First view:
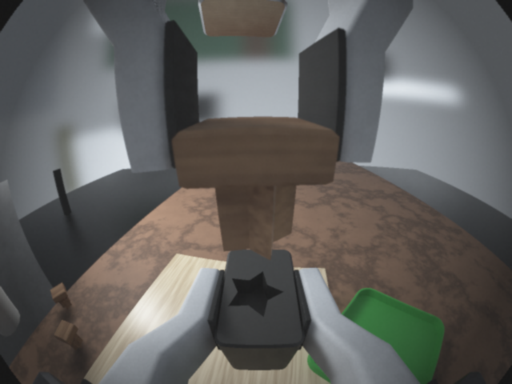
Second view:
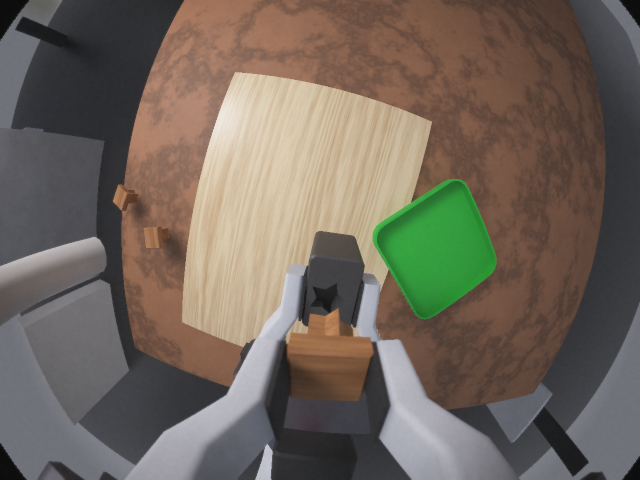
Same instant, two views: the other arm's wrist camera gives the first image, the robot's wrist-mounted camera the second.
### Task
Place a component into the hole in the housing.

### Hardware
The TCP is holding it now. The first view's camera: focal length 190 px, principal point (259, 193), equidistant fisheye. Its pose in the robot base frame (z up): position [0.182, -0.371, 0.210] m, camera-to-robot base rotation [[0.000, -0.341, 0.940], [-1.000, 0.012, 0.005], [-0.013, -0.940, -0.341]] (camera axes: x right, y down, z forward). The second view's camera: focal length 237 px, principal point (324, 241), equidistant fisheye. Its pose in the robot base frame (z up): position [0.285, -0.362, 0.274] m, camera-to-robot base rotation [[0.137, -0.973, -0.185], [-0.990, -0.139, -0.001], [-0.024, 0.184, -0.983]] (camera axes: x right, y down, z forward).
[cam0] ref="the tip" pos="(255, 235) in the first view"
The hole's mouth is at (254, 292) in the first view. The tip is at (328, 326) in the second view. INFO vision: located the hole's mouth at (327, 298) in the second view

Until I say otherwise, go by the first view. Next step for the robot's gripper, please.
Turn the component 4° clockwise, as seen from its tail end. Move the component 0.09 cm to the left and 0.20 cm nearer to the camera. Then guide it straight in.
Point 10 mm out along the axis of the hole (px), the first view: (253, 276)
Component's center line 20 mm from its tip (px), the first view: (254, 170)
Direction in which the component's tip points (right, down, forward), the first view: [0.00, 0.89, 0.46]
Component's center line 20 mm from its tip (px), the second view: (328, 357)
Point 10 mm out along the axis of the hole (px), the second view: (327, 308)
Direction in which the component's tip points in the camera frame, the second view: [0.03, -0.31, 0.95]
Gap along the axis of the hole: 2.72 cm
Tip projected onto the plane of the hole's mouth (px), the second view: (329, 296)
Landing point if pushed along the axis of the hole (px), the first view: (256, 288)
